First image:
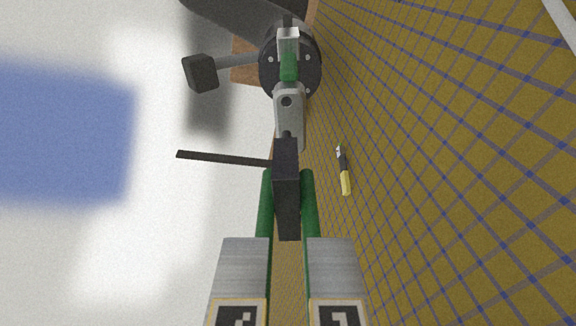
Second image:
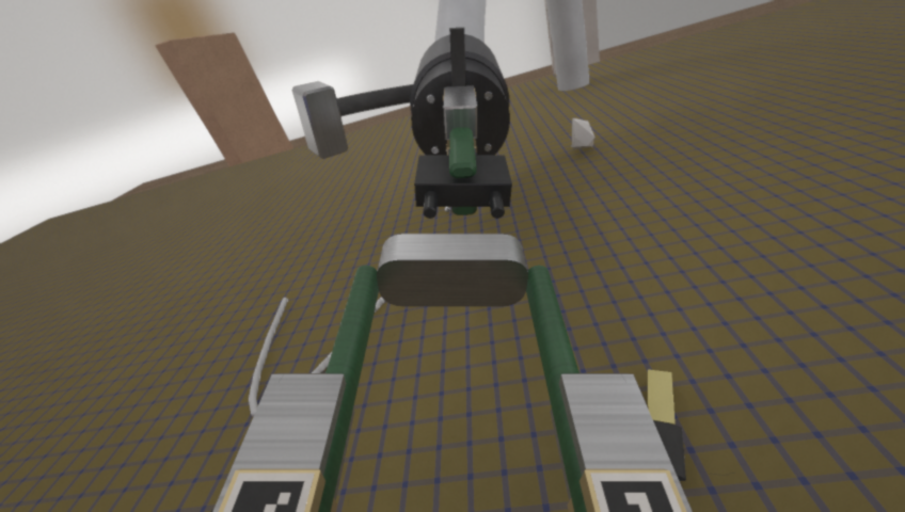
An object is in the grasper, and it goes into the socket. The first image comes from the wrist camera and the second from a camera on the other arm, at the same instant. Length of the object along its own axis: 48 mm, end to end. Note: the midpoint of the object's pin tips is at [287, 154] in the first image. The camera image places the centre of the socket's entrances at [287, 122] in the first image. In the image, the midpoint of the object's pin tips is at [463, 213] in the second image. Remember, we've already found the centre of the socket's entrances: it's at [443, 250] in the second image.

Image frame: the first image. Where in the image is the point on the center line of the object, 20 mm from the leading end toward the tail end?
[287, 175]
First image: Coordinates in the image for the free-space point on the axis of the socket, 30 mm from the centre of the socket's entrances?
[287, 147]
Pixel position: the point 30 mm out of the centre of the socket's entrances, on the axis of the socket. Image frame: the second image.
[444, 208]
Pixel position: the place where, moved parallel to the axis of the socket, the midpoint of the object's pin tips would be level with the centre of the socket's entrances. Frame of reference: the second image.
[465, 249]
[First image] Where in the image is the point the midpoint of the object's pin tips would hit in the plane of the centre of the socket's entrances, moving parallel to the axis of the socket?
[287, 132]
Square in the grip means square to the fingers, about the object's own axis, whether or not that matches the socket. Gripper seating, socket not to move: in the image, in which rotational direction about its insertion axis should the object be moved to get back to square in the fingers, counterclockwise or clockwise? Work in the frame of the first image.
Clockwise
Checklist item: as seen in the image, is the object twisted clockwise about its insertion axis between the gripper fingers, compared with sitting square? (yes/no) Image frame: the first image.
No
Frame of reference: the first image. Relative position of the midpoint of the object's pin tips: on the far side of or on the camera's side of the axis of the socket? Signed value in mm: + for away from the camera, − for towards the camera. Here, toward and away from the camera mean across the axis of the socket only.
8
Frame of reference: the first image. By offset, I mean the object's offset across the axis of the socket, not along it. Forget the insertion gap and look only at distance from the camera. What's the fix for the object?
Move it toward the camera.
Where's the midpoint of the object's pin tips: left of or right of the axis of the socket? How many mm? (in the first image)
0 mm
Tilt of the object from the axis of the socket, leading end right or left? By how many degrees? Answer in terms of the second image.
0 degrees
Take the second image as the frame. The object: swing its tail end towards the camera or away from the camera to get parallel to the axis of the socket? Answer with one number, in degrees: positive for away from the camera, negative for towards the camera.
0
